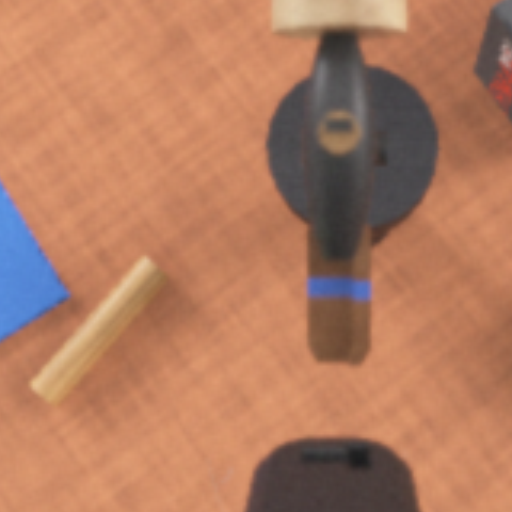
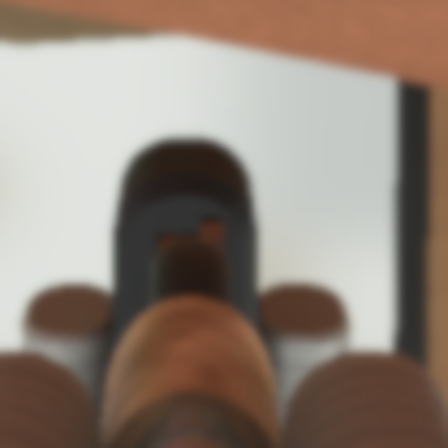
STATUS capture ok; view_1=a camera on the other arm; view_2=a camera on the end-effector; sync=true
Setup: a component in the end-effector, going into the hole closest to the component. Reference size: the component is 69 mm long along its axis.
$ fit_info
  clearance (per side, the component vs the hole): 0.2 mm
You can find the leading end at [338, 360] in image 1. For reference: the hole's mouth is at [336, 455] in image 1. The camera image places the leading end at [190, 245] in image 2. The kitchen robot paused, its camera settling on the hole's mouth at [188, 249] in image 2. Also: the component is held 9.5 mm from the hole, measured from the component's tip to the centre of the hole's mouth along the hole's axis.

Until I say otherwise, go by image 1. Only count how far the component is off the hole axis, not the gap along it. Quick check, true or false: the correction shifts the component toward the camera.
True
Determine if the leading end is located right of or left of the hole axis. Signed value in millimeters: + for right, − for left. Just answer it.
0.2
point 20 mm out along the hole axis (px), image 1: [336, 272]
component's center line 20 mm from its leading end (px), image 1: [338, 178]
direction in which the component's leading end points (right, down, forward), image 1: [0.00, 0.98, 0.18]
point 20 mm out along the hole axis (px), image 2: [188, 323]
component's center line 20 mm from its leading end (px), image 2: [190, 325]
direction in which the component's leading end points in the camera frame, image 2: [0.00, -0.20, 0.98]
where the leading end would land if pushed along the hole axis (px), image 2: [190, 215]
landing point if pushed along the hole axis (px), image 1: [338, 442]
